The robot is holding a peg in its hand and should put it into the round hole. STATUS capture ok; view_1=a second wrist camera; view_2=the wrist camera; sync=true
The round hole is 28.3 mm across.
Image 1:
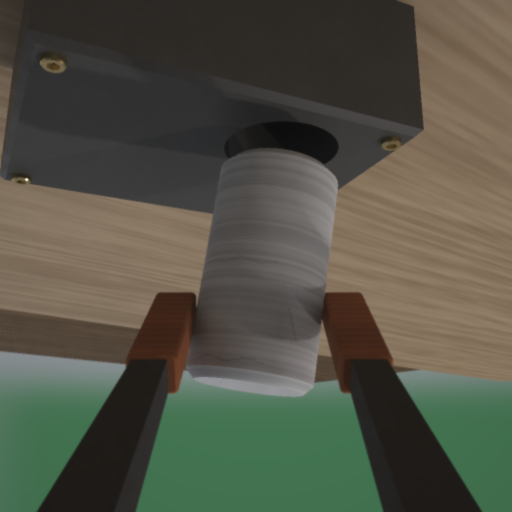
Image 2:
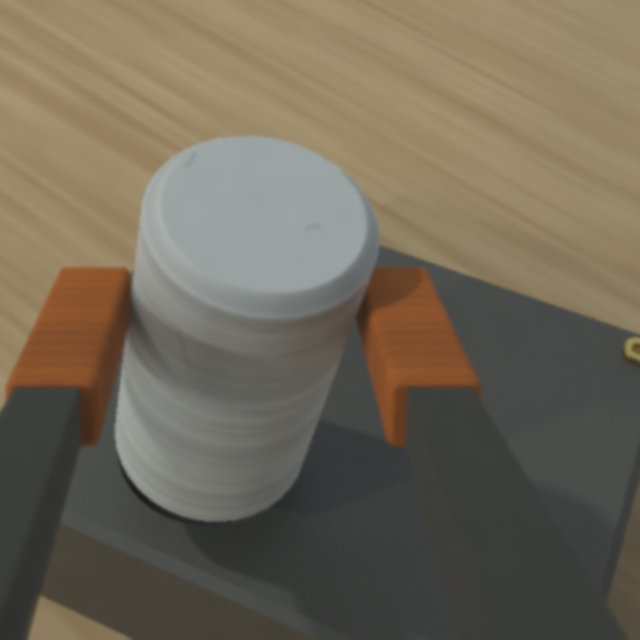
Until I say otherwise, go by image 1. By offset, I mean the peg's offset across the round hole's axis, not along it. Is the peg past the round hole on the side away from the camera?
No
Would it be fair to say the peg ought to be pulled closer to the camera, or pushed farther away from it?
pushed
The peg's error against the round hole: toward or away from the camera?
Toward
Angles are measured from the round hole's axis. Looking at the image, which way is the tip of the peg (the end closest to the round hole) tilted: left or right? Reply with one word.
right
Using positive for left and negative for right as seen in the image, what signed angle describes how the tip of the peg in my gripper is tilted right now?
-8.3°
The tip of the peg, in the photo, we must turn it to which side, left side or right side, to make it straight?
left
